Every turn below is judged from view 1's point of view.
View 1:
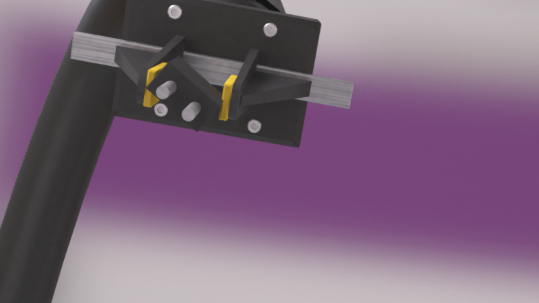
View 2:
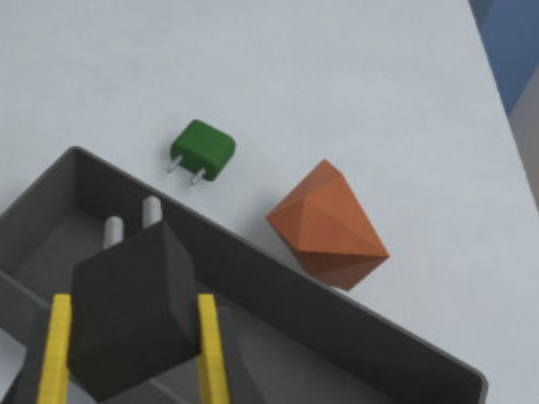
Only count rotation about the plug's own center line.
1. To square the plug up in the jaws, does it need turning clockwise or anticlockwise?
anticlockwise
